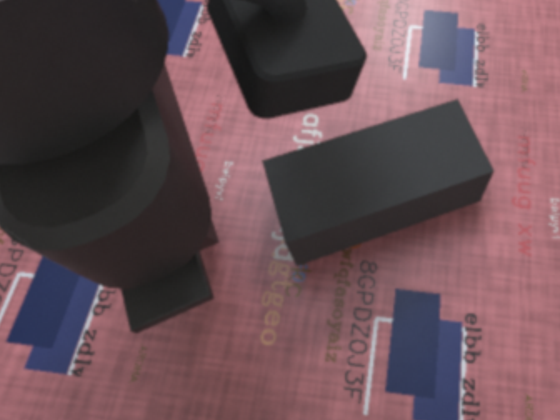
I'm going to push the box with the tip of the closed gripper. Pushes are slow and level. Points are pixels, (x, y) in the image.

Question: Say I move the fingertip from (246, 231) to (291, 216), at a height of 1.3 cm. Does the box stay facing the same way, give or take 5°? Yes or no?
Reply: Yes
